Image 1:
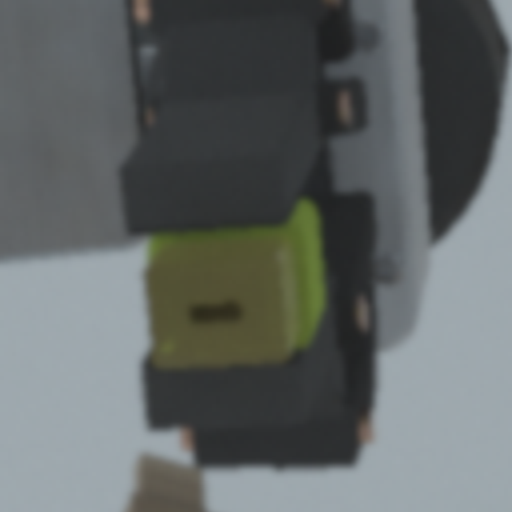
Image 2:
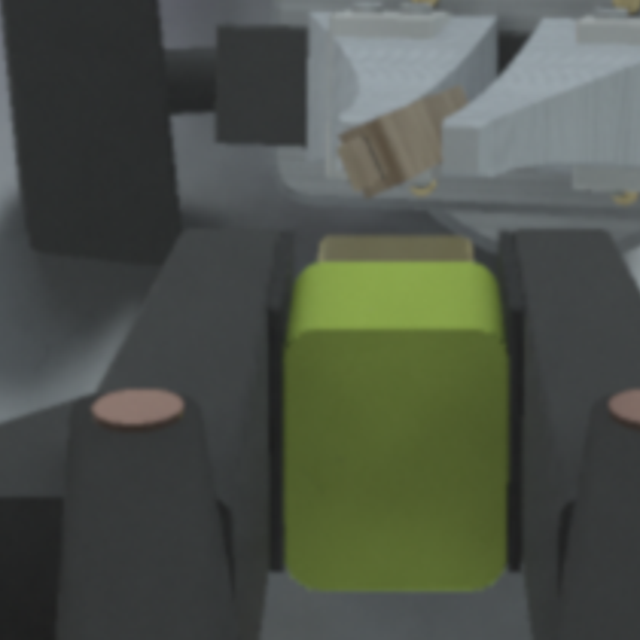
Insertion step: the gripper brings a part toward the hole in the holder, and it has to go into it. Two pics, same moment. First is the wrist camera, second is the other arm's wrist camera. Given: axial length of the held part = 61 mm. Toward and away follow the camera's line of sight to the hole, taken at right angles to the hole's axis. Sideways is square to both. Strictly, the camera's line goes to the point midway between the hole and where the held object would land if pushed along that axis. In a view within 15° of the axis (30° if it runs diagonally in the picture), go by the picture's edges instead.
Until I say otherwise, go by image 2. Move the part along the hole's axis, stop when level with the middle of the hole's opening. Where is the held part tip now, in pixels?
(333, 411)

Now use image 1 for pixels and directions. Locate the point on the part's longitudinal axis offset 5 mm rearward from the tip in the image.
(170, 503)

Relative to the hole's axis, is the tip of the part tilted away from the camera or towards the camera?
towards

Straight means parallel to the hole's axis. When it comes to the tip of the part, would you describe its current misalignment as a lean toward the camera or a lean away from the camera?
Toward

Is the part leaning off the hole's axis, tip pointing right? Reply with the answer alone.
no

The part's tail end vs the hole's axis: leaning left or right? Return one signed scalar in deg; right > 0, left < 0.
14

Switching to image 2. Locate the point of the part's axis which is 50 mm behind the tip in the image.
(439, 126)

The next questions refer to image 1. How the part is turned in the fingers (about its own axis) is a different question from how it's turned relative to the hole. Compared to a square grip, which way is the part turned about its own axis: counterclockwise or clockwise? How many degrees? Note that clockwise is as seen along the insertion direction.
clockwise, 26°

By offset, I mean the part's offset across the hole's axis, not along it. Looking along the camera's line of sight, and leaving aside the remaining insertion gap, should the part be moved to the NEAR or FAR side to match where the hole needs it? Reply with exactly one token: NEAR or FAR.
FAR

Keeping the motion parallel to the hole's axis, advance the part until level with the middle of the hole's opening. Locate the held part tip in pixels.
(272, 266)

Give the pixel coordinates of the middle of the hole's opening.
(215, 313)

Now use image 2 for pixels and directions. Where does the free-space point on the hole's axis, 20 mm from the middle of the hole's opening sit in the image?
(395, 248)

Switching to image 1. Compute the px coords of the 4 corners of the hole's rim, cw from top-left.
(188, 305), (240, 302), (242, 321), (190, 324)

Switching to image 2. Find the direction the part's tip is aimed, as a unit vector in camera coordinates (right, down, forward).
[-0.21, 0.01, -0.98]

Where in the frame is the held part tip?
(352, 167)

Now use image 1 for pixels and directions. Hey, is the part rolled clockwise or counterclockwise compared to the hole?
clockwise

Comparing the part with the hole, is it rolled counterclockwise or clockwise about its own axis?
clockwise

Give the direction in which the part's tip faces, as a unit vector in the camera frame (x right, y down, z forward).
[-0.01, -0.43, 0.90]

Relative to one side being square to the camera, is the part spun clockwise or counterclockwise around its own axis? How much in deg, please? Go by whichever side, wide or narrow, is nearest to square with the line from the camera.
clockwise, 21°

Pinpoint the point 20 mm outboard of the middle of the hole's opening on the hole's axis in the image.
(187, 364)

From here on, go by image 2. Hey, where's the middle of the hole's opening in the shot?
(395, 330)

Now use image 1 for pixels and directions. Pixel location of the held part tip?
(168, 469)

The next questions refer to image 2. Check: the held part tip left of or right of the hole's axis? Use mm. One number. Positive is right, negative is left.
-4.4

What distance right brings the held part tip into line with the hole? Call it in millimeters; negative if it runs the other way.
4.4
